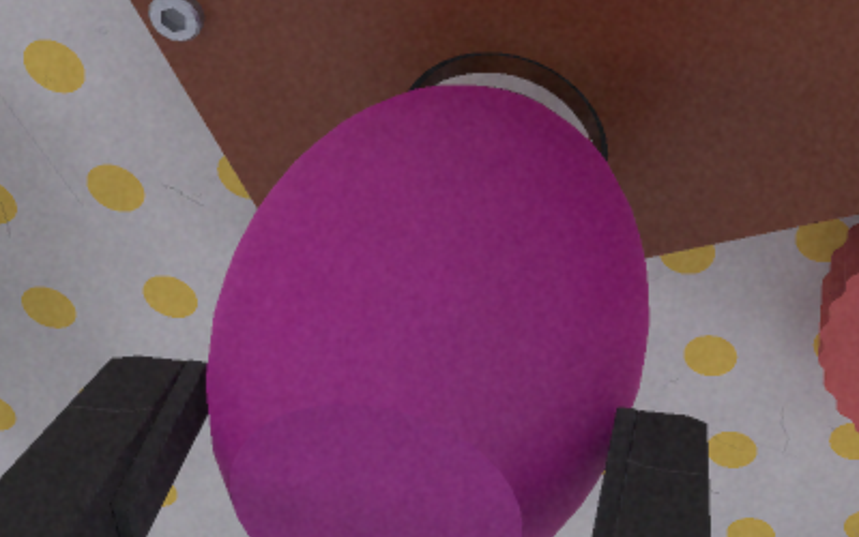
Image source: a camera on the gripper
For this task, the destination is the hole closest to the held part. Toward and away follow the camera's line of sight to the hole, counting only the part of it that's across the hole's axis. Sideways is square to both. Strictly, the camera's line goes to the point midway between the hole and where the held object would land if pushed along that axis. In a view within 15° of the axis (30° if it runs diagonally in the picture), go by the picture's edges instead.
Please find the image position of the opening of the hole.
(502, 145)
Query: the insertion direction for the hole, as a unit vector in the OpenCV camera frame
[0.06, -0.63, 0.77]
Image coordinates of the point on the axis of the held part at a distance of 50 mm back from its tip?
(409, 415)
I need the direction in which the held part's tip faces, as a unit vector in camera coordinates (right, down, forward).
[0.05, -0.63, 0.77]
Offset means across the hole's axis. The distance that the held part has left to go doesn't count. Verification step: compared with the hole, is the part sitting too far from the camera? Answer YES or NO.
NO
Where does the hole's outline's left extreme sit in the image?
(407, 111)
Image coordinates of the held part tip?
(499, 154)
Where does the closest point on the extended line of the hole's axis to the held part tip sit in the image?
(497, 161)
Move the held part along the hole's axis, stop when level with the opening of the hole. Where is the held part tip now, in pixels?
(505, 139)
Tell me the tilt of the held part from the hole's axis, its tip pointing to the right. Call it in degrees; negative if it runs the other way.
-0.2
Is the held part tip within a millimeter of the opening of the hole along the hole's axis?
no
